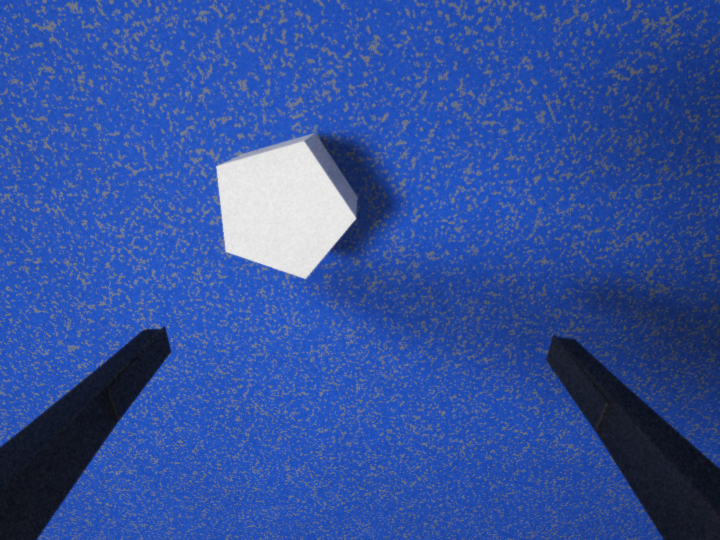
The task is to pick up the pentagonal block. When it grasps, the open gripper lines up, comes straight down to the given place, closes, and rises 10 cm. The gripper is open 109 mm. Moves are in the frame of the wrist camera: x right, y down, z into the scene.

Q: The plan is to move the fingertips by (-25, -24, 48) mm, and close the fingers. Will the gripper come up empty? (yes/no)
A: yes
